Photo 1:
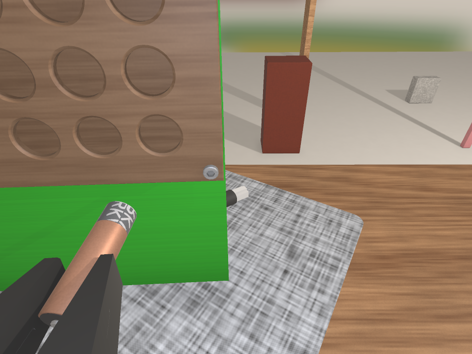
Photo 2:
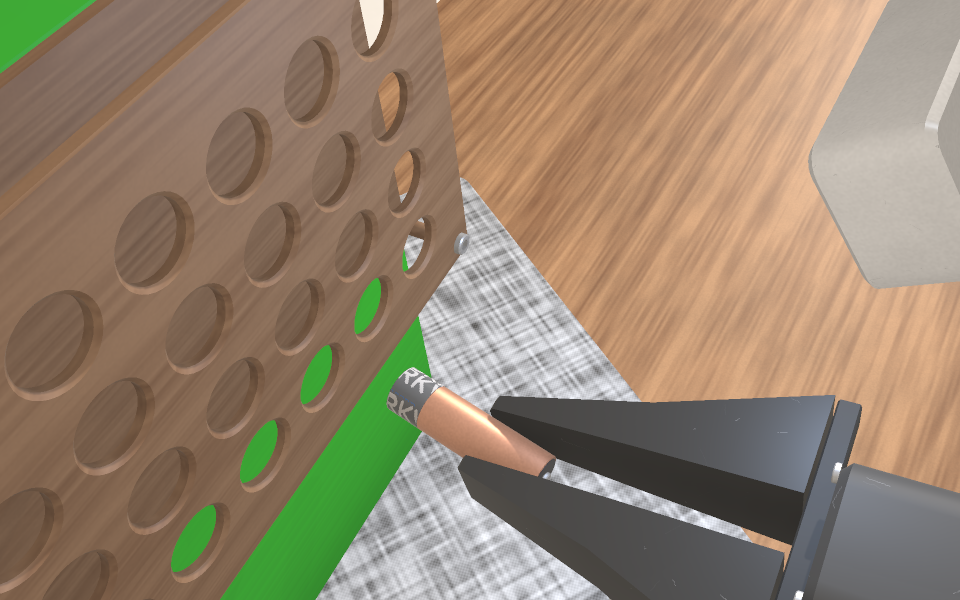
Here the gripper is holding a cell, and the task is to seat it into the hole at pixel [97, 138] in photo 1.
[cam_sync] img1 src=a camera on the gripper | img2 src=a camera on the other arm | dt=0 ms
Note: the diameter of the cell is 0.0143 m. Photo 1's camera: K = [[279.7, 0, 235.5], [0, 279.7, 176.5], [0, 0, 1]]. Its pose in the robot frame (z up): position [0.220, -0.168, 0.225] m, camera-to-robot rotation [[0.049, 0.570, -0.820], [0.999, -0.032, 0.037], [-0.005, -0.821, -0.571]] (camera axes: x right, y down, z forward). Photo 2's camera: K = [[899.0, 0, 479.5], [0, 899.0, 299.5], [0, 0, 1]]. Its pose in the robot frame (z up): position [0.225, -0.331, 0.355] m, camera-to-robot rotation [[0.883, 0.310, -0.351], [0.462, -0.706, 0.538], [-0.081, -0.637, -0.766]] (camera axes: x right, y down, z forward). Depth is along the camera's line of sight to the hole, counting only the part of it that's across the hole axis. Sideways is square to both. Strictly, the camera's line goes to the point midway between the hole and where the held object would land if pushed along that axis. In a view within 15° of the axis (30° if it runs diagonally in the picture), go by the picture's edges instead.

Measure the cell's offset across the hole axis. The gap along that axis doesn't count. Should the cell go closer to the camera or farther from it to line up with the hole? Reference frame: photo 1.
Closer
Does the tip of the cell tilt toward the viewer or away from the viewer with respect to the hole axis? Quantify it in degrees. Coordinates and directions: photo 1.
Toward, 9 deg
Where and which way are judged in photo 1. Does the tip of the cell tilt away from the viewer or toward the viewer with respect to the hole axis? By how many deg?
Toward, 9 deg
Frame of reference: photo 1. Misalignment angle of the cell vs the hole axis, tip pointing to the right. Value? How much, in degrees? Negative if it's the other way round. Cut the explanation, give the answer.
4
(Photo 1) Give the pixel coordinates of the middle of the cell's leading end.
[121, 211]
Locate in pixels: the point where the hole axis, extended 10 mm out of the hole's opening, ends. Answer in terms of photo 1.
[88, 150]
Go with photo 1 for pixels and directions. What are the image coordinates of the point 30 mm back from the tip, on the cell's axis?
[89, 268]
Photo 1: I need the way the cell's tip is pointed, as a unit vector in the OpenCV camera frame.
[0.10, -0.64, 0.76]
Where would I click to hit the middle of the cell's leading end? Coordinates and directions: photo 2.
[401, 387]
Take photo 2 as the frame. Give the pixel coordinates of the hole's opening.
[374, 308]
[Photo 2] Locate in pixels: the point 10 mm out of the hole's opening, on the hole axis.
[406, 320]
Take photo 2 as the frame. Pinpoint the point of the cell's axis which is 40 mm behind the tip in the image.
[512, 460]
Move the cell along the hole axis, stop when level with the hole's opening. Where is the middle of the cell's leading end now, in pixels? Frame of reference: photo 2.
[397, 386]
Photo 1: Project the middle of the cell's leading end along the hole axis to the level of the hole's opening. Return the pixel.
[122, 209]
